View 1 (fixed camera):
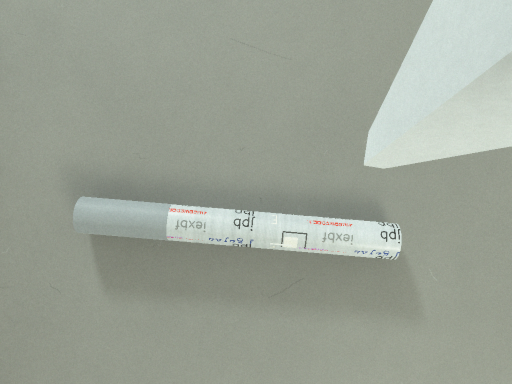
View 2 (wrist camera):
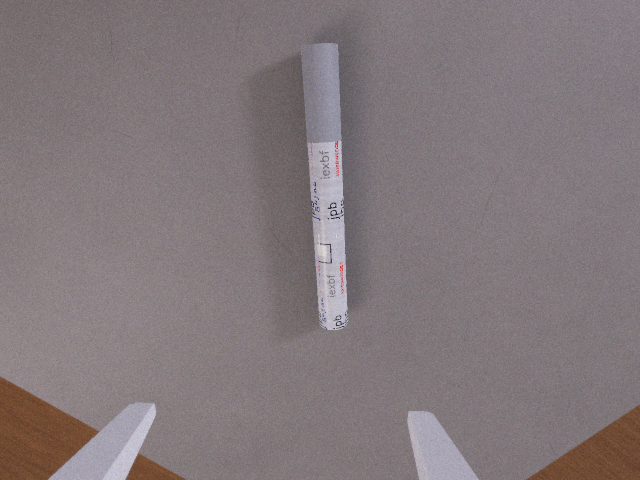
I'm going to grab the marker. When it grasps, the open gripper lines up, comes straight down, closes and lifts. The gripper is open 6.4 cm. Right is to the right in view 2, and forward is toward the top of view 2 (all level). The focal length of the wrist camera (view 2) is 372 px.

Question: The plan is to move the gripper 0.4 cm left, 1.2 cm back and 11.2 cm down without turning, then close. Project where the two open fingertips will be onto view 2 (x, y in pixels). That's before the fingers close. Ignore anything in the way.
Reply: (241, 265) and (357, 268)

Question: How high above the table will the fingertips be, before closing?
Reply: 0.4 cm

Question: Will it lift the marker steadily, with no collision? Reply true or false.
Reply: true
